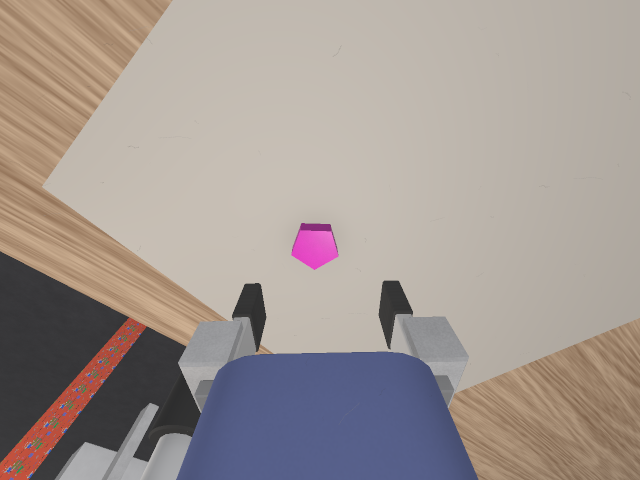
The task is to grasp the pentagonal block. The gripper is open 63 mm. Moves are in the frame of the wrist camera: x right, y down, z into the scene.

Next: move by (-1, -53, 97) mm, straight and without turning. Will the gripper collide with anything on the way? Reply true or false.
true

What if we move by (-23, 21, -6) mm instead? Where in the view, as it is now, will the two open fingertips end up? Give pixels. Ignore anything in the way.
(217, 343) and (338, 341)

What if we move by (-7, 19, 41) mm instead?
(266, 313) and (355, 311)

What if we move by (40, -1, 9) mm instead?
(336, 295) and (445, 293)

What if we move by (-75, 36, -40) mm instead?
(45, 422) and (209, 418)

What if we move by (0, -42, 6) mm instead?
(266, 224) and (377, 221)

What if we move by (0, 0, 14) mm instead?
(269, 295) and (374, 293)

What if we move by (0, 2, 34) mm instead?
(275, 291) and (367, 289)

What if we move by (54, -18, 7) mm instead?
(361, 266) and (471, 263)
